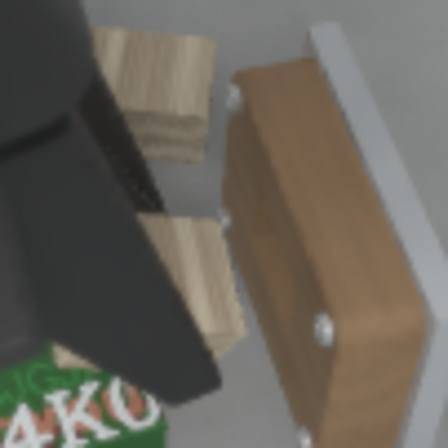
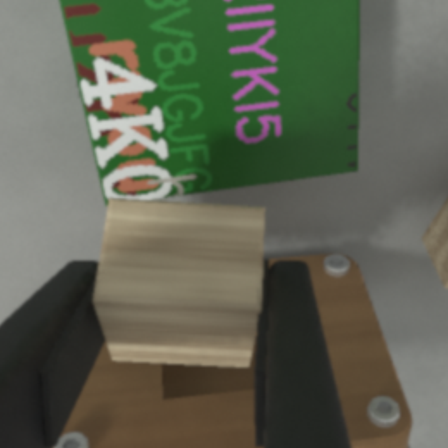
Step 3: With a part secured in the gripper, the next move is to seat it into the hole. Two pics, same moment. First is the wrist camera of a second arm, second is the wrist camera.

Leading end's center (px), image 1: [214, 297]
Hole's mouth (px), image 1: [272, 260]
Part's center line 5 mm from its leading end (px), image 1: [191, 296]
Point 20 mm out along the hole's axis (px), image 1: [174, 280]
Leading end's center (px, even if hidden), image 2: [185, 319]
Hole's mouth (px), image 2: [224, 356]
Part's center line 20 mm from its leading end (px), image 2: [183, 280]
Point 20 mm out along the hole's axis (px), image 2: [223, 283]
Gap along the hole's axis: 14 mm
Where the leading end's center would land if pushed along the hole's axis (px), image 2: [187, 370]
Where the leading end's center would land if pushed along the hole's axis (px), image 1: [285, 283]

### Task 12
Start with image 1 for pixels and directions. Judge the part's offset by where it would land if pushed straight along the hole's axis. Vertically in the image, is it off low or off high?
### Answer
Low

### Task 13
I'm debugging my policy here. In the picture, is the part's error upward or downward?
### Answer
Downward

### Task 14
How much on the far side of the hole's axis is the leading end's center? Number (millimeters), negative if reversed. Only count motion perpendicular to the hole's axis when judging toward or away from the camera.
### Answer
-6

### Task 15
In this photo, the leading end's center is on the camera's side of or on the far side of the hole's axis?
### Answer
Camera's side

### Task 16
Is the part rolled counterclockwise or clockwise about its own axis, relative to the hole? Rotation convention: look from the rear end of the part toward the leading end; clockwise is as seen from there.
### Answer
Clockwise

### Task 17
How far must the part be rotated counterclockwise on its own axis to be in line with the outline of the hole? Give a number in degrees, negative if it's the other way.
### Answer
9

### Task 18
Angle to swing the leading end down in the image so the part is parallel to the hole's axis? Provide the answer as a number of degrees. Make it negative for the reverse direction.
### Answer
-13

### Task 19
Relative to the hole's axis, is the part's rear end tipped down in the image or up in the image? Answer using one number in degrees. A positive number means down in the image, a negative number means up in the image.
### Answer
-13

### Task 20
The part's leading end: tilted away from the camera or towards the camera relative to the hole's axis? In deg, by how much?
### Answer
21° away

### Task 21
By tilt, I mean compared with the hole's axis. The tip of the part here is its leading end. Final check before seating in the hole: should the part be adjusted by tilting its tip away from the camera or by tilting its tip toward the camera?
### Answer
It should be adjusted by tilting its tip 21° toward the camera.
